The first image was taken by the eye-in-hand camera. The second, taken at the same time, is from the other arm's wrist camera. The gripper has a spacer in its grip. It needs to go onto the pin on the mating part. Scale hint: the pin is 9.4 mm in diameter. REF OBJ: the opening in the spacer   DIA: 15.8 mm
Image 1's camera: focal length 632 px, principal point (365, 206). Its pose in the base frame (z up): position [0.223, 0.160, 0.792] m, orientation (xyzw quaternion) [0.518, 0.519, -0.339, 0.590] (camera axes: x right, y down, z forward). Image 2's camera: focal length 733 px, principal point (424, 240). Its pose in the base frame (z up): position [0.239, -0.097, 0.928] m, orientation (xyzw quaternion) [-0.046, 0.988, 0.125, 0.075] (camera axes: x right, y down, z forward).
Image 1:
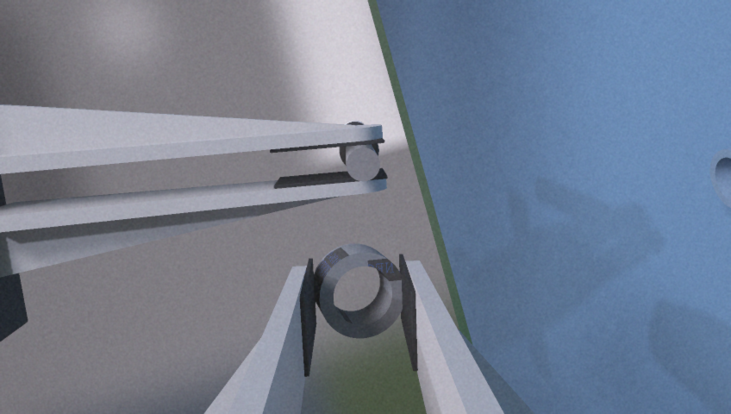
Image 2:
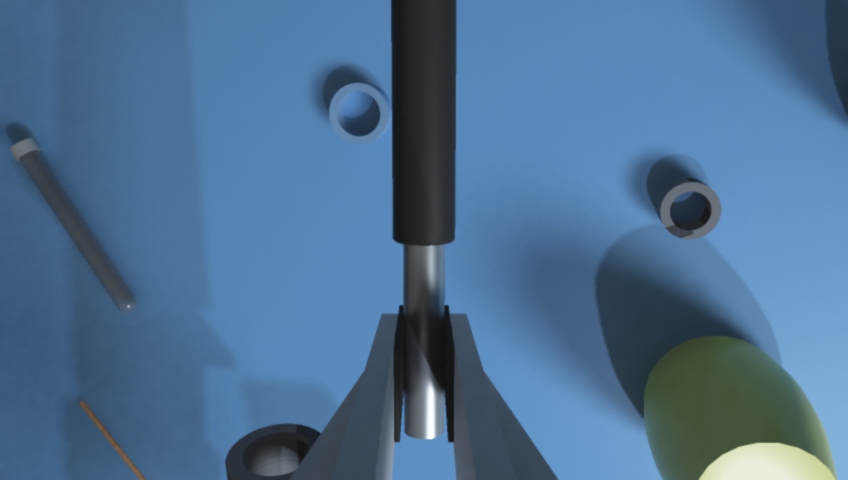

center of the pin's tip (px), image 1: (363, 164)
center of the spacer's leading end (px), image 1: (352, 283)
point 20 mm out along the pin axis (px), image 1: (365, 173)
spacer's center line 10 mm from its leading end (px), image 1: (360, 293)
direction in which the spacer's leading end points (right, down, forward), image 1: [-0.23, -0.13, 0.96]
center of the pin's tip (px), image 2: (424, 430)
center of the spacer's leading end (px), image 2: (277, 452)
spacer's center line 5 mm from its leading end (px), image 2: (279, 471)
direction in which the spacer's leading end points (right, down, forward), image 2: [-0.02, -0.93, -0.35]
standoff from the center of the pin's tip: 3 mm
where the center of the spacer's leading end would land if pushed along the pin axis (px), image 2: (277, 441)
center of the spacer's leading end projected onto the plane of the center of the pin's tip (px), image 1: (352, 280)
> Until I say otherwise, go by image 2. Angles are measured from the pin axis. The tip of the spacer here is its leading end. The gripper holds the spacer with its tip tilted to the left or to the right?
The tip is tilted to the left.
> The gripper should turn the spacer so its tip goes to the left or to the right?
So the tip goes to the right.
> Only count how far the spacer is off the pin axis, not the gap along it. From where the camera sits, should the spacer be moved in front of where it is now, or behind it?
behind
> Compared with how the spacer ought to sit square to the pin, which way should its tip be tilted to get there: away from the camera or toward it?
Away from the camera
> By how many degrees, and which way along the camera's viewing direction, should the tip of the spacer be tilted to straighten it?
11° away from the camera
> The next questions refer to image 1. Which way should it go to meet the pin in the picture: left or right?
Right
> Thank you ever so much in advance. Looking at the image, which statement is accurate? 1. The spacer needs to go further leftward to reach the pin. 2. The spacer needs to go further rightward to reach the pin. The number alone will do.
2
